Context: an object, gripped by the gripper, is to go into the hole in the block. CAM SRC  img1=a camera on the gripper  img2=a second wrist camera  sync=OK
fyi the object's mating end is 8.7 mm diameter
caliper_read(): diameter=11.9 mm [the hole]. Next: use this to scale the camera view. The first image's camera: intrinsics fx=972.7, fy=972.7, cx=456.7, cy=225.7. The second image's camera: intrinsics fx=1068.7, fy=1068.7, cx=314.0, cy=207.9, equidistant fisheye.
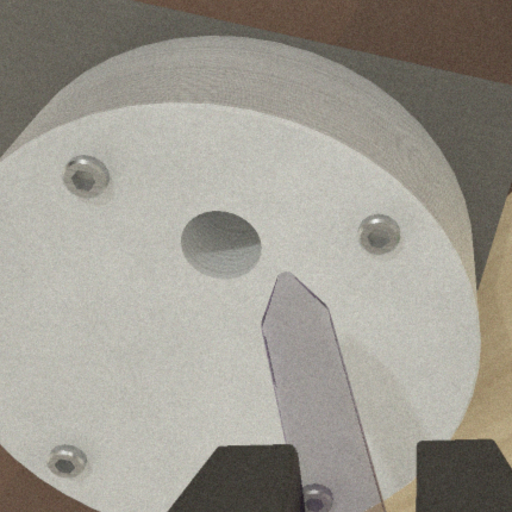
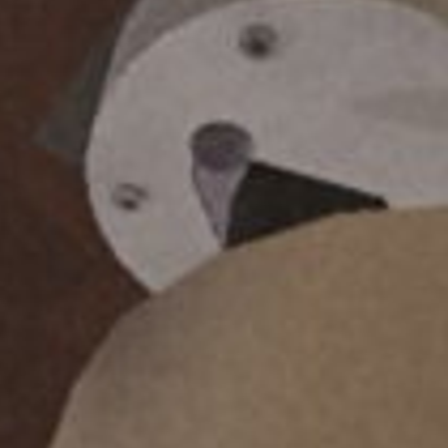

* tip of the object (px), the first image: (285, 277)
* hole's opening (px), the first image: (221, 245)
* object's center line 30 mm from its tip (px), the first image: (332, 467)
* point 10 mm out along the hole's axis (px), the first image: (208, 283)
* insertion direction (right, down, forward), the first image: [-0.03, -0.50, 0.87]
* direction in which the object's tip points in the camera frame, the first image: [-0.29, -0.65, 0.70]
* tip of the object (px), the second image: (208, 148)
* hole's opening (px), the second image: (221, 147)
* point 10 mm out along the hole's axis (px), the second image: (217, 184)
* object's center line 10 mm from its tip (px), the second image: (222, 179)
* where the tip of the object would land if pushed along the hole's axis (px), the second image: (216, 87)
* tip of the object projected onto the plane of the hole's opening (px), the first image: (299, 214)
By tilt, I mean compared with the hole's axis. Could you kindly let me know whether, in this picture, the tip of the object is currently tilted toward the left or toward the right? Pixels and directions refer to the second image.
The tip is tilted toward the left.
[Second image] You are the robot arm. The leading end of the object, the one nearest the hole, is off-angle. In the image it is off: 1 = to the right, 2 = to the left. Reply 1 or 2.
2
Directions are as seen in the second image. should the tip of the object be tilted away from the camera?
no
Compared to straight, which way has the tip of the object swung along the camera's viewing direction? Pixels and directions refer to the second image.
Away from the camera
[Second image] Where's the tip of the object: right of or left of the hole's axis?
left
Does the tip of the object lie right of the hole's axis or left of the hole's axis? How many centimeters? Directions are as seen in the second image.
left, 0.2 cm
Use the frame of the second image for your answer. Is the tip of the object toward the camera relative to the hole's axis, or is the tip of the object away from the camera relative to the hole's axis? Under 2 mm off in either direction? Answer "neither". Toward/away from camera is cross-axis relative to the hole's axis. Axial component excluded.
toward
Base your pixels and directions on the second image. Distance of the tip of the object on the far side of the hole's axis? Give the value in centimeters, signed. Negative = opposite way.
-1.3
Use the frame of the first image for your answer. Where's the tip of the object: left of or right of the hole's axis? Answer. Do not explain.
right
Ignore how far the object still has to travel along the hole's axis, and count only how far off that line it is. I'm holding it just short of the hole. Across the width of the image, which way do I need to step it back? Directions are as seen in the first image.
To the left.
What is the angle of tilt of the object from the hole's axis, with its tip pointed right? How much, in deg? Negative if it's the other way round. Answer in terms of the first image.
-18.8
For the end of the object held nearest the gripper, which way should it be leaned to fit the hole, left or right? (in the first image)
left
